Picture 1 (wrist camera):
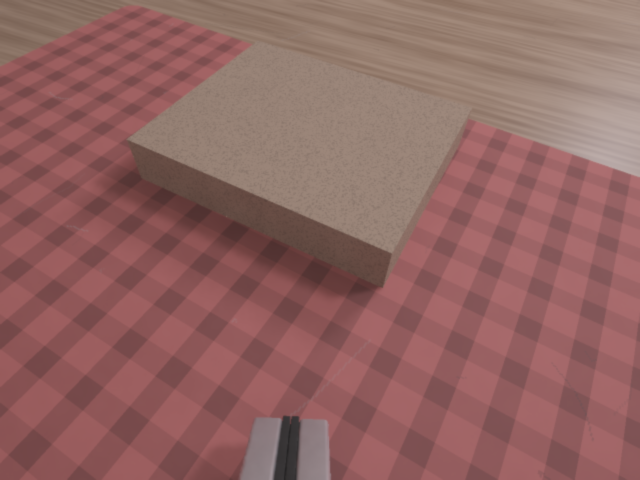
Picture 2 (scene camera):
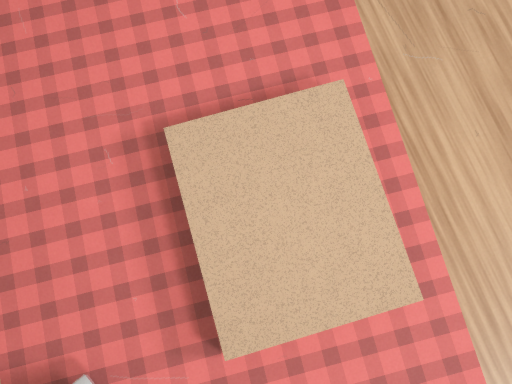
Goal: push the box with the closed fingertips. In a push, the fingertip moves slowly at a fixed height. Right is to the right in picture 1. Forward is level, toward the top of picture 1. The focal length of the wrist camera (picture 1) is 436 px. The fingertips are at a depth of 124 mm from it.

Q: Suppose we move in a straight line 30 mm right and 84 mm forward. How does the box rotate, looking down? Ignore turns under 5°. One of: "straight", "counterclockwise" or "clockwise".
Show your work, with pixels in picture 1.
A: The push goes from (290, 438) to (373, 220).
In picture 1, it goes mostly up.
The center of mass is at (309, 142). Projected to the push's height, it's at (309, 147).
The push's line passes right of the center of mass.
Pushing up, right of the center of mass, turns it counterclockwise.
Answer: counterclockwise
